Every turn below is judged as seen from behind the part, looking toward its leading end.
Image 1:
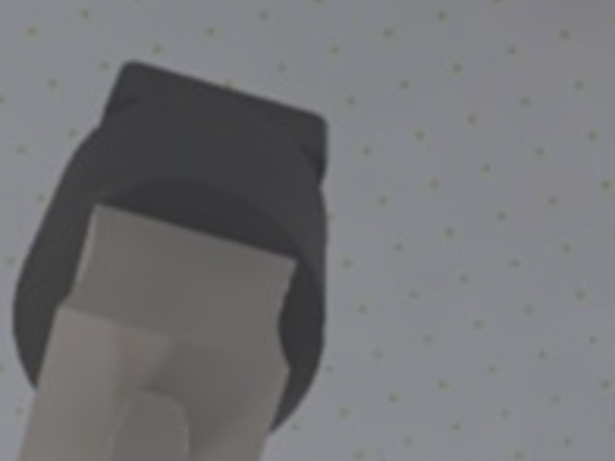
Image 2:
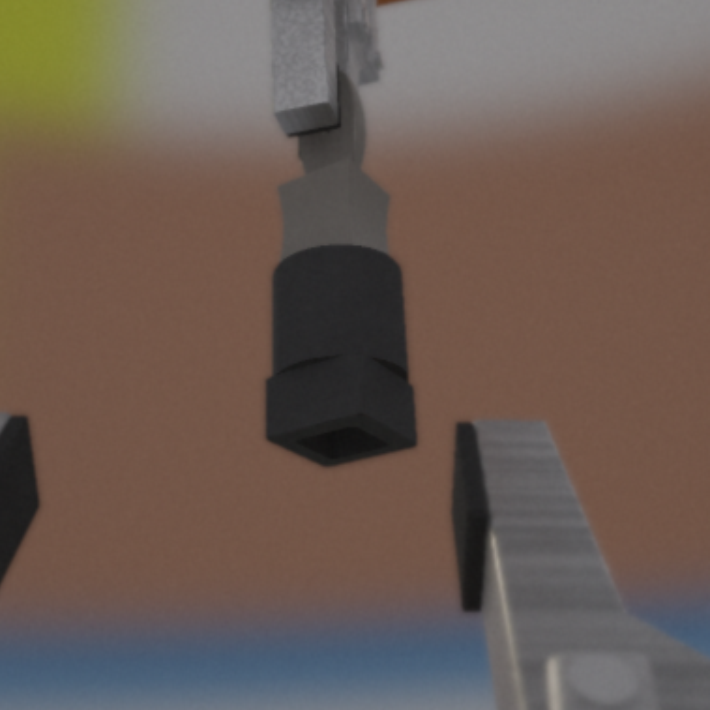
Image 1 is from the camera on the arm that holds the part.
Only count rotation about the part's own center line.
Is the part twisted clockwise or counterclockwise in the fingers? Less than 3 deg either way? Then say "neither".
clockwise

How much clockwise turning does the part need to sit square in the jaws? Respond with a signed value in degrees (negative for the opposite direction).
-16

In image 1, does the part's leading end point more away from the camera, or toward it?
away
